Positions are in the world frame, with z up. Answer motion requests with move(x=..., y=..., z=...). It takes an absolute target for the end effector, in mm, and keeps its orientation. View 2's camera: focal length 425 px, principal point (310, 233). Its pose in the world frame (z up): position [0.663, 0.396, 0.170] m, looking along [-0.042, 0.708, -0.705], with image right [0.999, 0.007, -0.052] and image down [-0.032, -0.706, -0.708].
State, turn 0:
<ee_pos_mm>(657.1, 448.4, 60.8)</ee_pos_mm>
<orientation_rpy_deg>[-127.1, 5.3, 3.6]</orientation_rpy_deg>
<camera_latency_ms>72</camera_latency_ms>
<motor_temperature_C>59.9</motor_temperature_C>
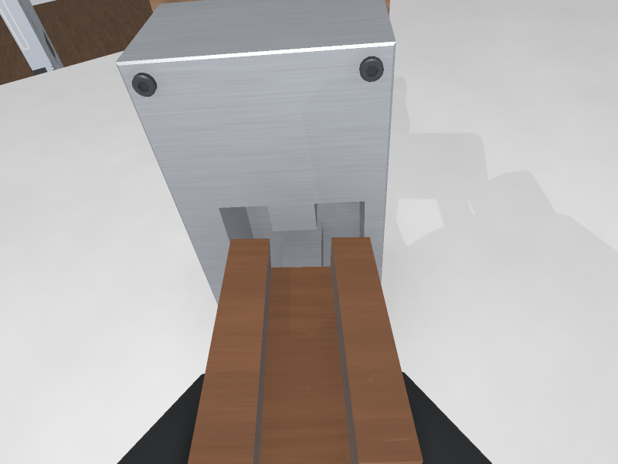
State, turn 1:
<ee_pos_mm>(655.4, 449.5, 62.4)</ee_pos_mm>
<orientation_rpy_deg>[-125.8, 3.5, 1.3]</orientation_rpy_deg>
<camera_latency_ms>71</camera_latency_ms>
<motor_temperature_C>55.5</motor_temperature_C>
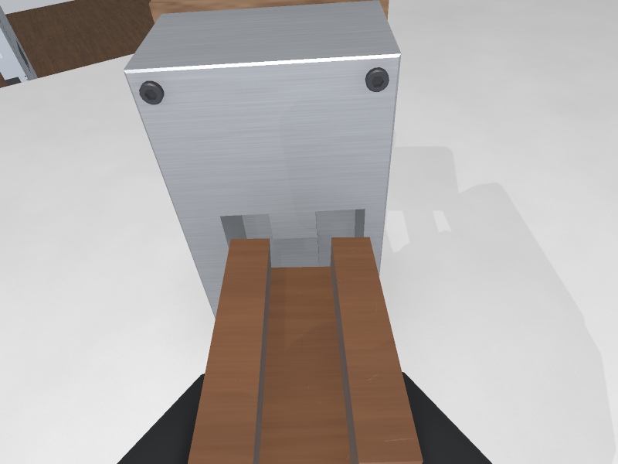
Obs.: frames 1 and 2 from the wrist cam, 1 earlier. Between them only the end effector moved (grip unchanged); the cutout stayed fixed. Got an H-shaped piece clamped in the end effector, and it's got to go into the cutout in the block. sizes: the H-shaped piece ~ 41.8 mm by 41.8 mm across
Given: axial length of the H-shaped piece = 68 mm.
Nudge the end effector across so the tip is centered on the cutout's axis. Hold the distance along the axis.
move(x=654.2, y=449.5, z=61.9)
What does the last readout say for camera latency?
71 ms
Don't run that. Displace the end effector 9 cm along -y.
move(x=655.4, y=359.5, z=62.4)
